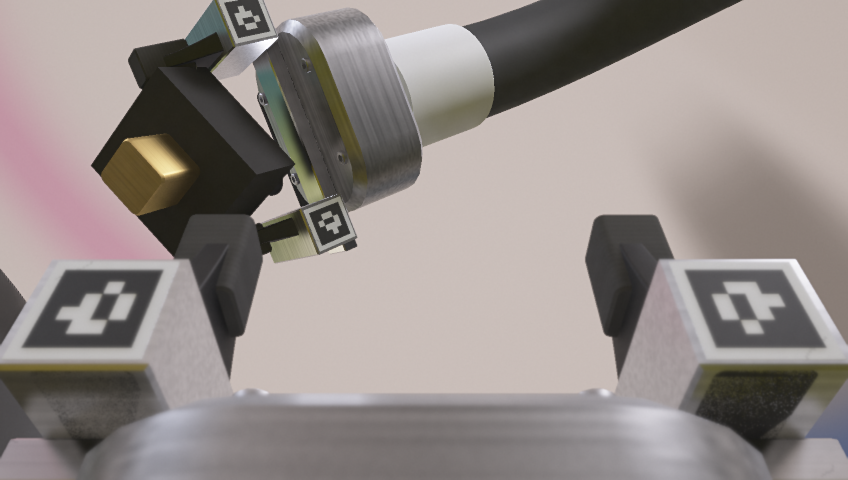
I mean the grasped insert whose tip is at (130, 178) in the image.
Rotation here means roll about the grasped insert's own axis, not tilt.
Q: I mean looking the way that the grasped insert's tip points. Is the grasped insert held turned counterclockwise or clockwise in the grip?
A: Clockwise
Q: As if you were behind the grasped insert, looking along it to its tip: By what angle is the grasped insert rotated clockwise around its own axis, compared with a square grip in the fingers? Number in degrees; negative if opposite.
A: 24
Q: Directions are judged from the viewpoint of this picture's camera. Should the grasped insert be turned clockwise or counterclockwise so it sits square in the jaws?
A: Clockwise
